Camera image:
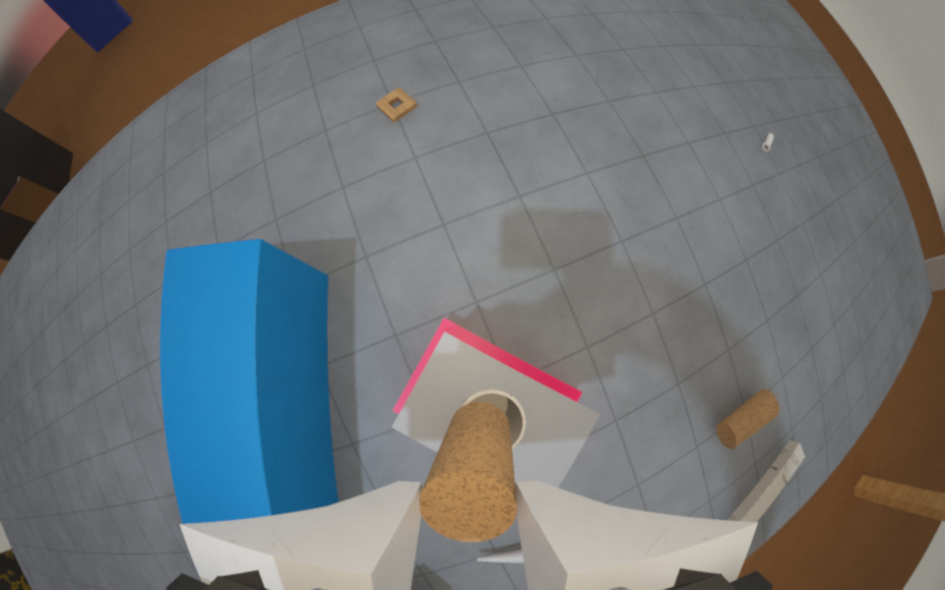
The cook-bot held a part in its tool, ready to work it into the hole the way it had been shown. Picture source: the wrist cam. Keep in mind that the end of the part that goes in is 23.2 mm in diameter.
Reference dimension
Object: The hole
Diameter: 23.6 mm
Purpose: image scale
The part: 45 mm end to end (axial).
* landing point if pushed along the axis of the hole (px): [479, 425]
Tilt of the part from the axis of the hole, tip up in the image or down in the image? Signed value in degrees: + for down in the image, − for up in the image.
-14
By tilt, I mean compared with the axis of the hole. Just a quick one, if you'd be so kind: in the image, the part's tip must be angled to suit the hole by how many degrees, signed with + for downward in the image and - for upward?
+14°
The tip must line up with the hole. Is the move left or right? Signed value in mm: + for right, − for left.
5
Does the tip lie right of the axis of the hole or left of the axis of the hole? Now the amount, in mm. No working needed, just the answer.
5 mm left
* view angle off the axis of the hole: 14°
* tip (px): [480, 428]
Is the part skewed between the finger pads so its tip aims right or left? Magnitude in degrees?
6° right
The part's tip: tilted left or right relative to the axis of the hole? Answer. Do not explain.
right
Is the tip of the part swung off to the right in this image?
Yes.
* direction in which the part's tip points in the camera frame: [0.09, -0.12, 0.99]
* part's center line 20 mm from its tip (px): [475, 457]
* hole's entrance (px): [491, 424]
